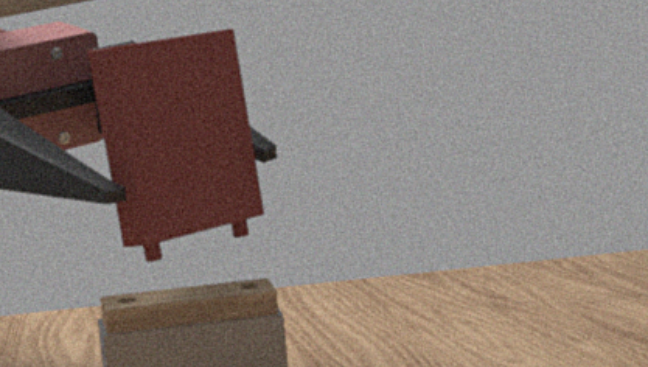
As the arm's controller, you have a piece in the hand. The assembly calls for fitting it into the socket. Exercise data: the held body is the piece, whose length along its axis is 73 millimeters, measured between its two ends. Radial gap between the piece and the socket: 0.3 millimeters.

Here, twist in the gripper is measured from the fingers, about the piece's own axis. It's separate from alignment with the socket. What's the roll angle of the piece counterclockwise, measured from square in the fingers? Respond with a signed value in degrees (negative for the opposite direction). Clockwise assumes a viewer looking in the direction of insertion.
+10
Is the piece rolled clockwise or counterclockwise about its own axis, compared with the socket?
Counterclockwise
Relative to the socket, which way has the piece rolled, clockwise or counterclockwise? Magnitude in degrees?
Counterclockwise, 36 degrees
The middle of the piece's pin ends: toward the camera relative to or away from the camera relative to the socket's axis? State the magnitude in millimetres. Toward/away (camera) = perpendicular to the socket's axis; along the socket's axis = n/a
Away, 11.7 mm
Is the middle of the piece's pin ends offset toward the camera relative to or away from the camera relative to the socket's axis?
Away
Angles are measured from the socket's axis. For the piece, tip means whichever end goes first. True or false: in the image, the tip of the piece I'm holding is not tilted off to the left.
True
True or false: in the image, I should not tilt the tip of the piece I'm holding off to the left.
False
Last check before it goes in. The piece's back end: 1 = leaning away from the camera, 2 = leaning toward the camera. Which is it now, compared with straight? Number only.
1
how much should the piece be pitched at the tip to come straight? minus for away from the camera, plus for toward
-9°
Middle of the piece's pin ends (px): x=198, y=248
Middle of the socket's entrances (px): x=188, y=293
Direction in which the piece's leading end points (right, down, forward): [0.16, 0.97, 0.16]
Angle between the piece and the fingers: 74 degrees
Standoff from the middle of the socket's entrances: 12.6 mm
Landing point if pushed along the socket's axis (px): x=201, y=282
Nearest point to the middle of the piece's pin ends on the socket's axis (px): x=185, y=258
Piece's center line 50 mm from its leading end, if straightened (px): x=188, y=106
